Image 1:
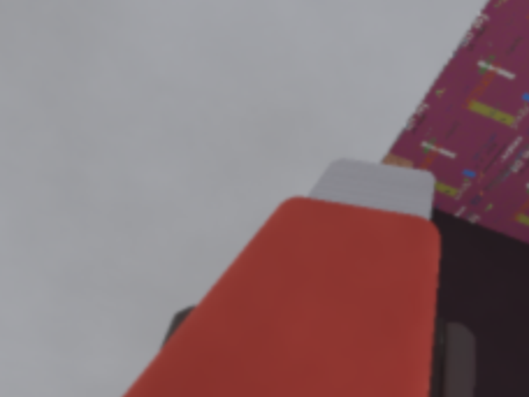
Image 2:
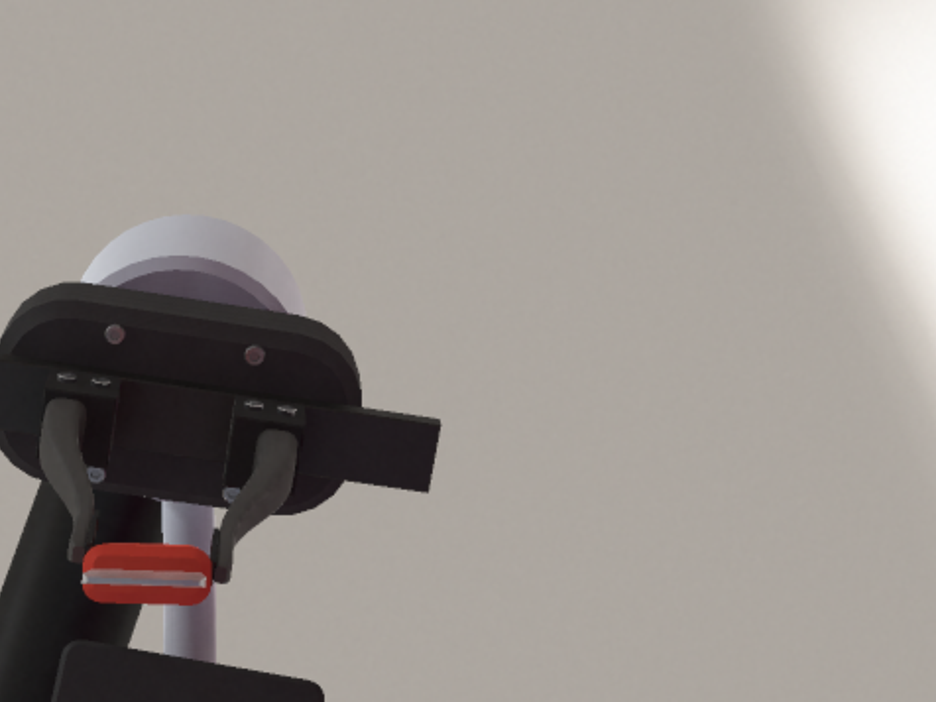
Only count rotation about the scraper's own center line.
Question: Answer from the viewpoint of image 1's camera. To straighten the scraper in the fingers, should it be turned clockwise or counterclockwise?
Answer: counterclockwise

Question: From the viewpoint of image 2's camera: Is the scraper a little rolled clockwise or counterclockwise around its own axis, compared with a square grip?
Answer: counterclockwise
